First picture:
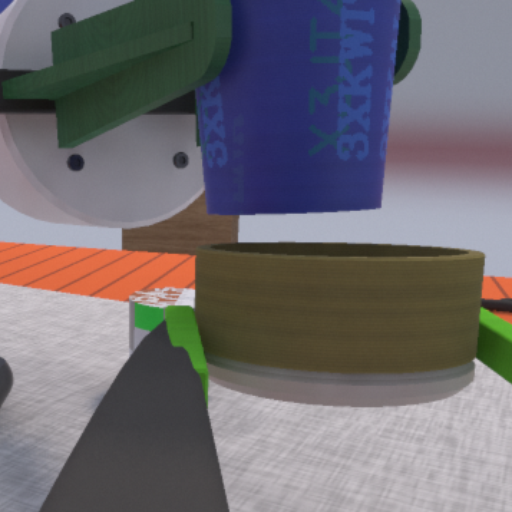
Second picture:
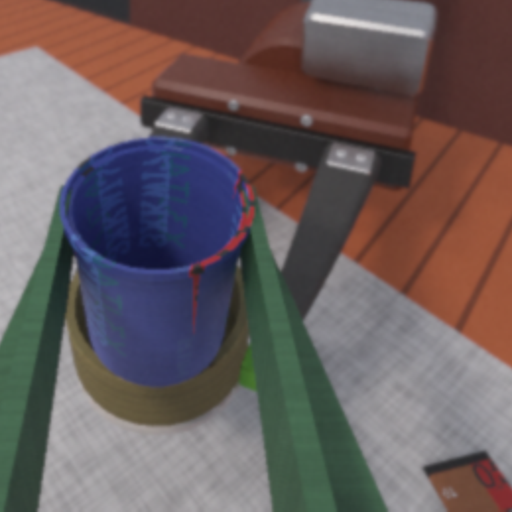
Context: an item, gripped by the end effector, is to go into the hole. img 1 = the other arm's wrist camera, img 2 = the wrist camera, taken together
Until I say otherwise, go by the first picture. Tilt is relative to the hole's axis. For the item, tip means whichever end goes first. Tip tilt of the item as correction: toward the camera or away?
As correction, the tip should be tilted 2° toward the camera.
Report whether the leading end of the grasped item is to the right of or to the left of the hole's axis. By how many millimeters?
left, 8.4 mm
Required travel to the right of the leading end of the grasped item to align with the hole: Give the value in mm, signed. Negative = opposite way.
8.4
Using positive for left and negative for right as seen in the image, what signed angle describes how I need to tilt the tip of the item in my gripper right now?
2°
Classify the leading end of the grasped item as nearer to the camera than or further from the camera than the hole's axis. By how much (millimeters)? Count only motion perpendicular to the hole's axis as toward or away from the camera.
further, 10.8 mm
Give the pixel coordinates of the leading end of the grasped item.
(292, 210)
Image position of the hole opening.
(334, 248)
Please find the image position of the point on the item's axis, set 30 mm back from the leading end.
(291, 52)
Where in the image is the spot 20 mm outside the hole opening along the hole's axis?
(340, 138)
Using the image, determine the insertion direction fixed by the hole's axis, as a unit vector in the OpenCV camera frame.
[-0.01, 0.98, 0.18]
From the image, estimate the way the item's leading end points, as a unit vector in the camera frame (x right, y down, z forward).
[0.04, 0.98, 0.21]
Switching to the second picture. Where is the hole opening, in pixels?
(157, 295)
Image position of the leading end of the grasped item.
(156, 321)
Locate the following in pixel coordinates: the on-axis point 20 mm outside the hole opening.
(153, 244)
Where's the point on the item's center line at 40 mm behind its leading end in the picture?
(157, 204)
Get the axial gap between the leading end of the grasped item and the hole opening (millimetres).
6.9 mm
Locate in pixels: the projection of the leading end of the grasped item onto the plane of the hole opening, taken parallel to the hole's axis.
(158, 338)
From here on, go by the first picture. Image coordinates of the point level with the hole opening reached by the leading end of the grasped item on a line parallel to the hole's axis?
(290, 244)
